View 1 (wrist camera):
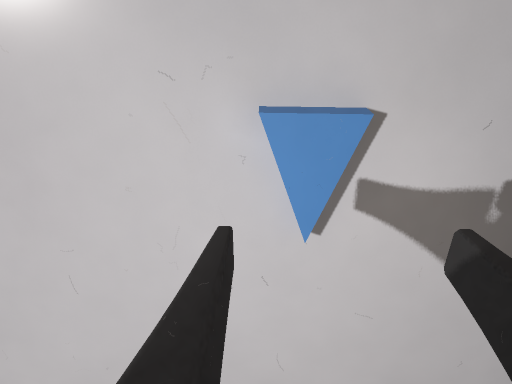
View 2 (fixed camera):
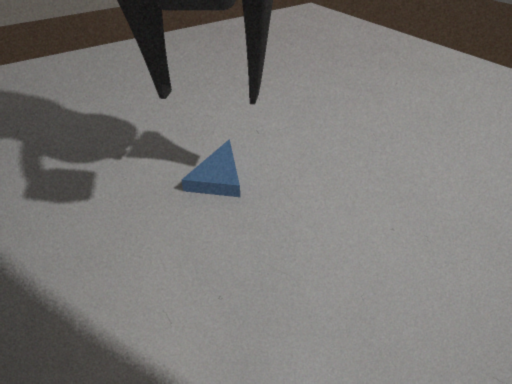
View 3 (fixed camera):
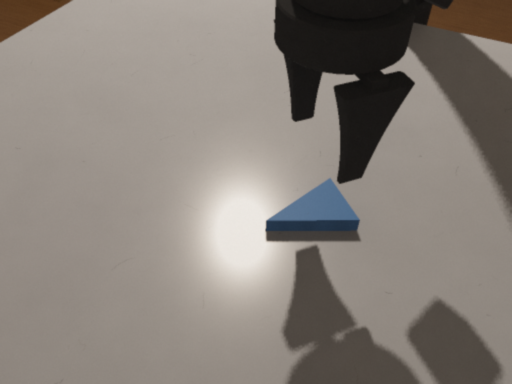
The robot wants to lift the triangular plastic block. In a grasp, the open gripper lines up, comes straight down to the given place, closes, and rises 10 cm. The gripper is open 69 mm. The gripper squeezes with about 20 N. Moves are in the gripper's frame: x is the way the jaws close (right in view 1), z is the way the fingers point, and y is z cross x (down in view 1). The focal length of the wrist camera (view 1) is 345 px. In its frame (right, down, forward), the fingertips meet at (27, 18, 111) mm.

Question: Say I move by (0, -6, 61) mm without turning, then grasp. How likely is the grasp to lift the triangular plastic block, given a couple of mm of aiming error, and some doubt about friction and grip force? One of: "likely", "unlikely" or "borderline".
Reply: unlikely
